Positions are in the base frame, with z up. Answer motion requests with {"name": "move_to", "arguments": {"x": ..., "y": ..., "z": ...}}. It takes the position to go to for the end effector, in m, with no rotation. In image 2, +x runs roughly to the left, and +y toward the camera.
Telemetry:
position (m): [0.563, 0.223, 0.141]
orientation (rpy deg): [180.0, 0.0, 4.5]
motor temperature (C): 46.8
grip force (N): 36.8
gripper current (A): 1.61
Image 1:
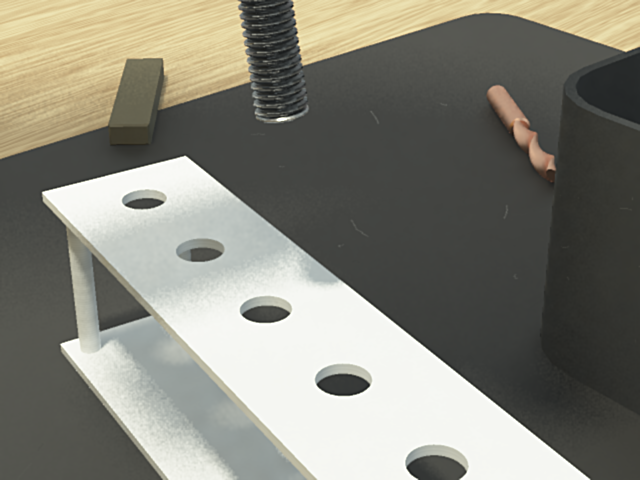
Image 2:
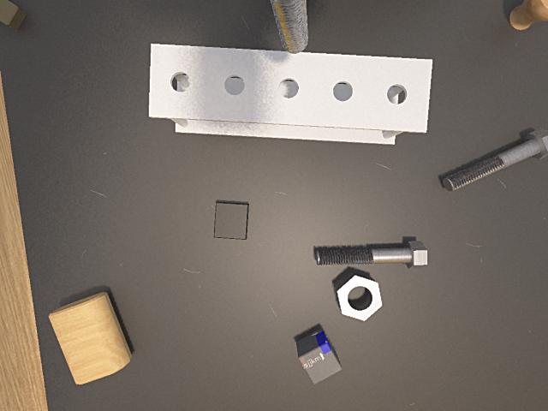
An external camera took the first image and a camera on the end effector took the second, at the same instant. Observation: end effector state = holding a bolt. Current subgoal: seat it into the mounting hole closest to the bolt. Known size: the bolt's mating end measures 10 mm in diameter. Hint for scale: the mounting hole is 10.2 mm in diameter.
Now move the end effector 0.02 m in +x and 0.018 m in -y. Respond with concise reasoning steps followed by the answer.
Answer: Now at [0.563, 0.223, 0.141]
Move by [0.020, -0.018, 0.000]
x: 0.563 + 0.020 = 0.583
y: 0.223 - 0.018 = 0.205
z: 0.141 + 0.000 = 0.141
=> {"name": "move_to", "arguments": {"x": 0.583, "y": 0.205, "z": 0.141}}
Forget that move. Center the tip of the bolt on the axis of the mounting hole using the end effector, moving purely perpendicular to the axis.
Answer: {"name": "move_to", "arguments": {"x": 0.563, "y": 0.227, "z": 0.141}}
